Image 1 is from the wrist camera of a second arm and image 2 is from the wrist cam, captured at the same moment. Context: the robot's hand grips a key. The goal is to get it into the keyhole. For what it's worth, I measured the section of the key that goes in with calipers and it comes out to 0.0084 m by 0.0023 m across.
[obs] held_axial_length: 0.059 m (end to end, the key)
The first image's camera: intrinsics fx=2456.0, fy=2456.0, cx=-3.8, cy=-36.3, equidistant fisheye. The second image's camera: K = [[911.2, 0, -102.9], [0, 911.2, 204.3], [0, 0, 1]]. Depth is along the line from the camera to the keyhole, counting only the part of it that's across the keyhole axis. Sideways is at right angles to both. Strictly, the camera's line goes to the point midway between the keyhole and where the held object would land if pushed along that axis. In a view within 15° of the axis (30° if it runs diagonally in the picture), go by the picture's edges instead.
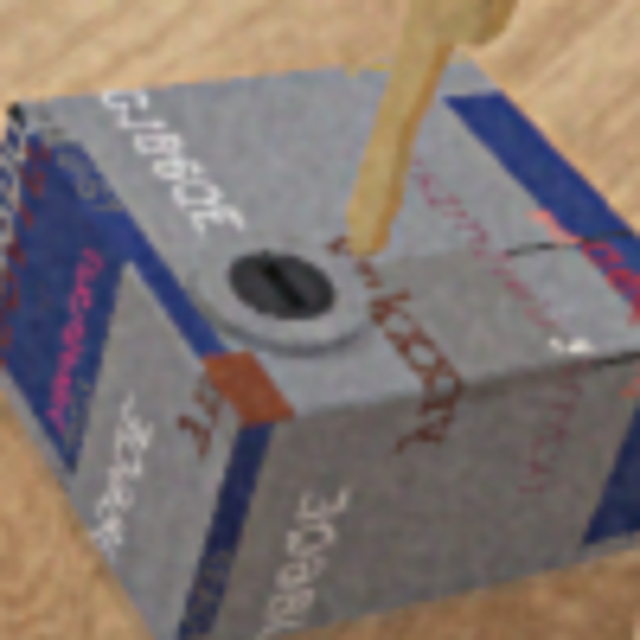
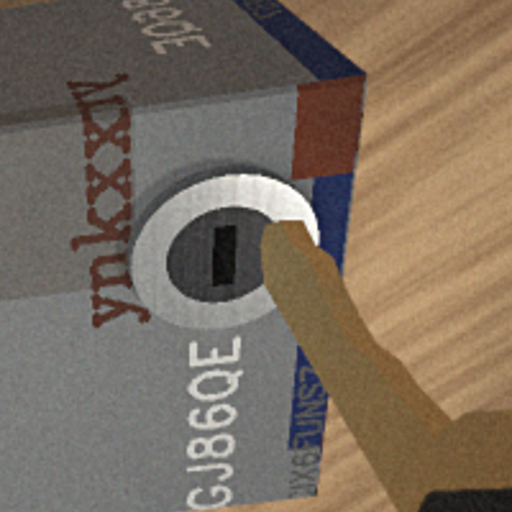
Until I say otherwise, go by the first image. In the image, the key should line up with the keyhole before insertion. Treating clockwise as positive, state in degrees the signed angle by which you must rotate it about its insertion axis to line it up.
-8°
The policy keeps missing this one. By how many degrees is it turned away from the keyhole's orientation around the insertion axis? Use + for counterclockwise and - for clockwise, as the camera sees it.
-8°
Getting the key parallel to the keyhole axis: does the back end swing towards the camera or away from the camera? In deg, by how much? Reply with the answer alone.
towards, 1 deg
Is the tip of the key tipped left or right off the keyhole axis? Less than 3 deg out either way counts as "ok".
ok
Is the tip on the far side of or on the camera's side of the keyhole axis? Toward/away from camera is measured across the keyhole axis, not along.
camera's side
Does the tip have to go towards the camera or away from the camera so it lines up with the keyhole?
away
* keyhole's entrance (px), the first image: (281, 285)
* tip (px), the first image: (360, 251)
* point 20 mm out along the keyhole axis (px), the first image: (317, 158)
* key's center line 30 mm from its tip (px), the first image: (427, 43)
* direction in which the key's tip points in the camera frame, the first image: [-0.18, 0.85, 0.49]
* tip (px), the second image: (273, 235)
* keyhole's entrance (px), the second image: (224, 256)
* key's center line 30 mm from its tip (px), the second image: (414, 449)
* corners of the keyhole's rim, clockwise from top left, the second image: (213, 227), (237, 224), (234, 283), (211, 286)
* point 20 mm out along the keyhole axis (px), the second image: (286, 360)
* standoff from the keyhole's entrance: 15 mm
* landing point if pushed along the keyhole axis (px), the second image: (225, 166)
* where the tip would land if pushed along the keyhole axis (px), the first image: (331, 347)
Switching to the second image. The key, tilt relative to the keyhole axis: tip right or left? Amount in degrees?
right, 1 deg
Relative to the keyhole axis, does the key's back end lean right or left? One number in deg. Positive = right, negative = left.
-1
